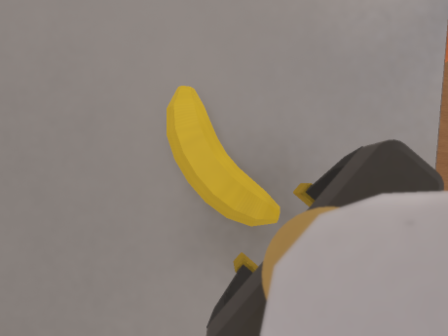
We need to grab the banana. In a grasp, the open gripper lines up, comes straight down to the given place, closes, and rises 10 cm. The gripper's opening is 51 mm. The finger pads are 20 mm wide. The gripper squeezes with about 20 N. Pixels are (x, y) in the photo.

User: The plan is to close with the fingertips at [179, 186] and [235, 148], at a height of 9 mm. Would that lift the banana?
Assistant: Yes
